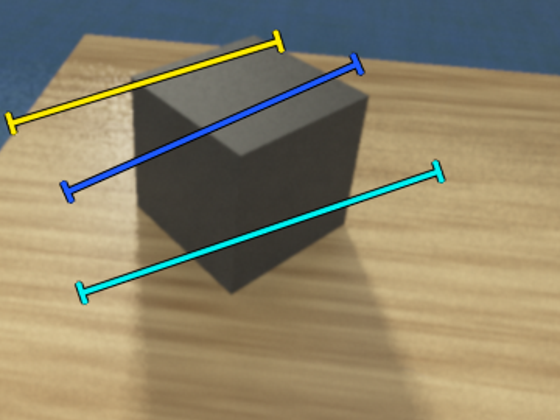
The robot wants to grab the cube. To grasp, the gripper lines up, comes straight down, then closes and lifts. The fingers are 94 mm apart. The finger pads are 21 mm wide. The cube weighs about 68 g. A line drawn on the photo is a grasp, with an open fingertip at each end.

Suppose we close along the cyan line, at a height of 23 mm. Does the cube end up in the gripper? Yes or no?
No
